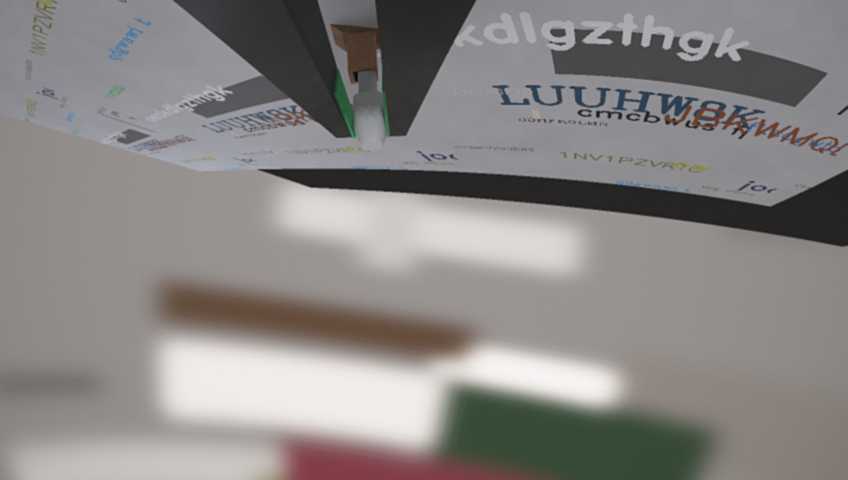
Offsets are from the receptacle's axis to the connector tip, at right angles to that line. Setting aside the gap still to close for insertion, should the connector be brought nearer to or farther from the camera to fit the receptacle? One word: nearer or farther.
farther
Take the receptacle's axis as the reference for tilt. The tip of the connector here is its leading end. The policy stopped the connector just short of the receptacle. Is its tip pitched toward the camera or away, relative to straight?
Its tip is pitched away from the camera.
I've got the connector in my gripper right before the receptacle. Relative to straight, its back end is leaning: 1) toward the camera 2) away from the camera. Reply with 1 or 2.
1
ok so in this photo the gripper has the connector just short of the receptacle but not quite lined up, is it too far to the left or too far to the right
too far to the right
